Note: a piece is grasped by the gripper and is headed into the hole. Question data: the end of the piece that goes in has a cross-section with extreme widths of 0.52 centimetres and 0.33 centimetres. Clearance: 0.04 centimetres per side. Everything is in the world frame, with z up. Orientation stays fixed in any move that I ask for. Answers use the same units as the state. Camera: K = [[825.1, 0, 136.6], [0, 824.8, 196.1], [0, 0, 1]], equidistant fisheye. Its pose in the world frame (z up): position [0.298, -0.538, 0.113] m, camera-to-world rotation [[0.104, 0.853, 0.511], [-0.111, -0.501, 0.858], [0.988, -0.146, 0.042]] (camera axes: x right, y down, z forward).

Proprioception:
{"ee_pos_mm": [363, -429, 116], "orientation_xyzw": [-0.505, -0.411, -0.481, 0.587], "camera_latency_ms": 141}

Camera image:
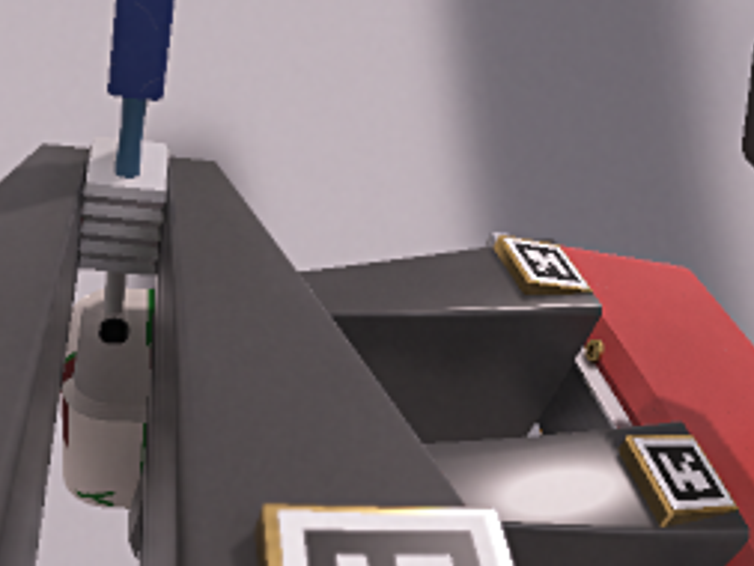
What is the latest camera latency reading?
141 ms
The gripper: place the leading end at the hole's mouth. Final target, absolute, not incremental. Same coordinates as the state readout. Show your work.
Now at [363, -429, 116]
Move by [0, -6, 0]
x: 363 + 0 = 363
y: -429 - 6 = -435
z: 116 + 0 = 116
Answer: [363, -435, 116]
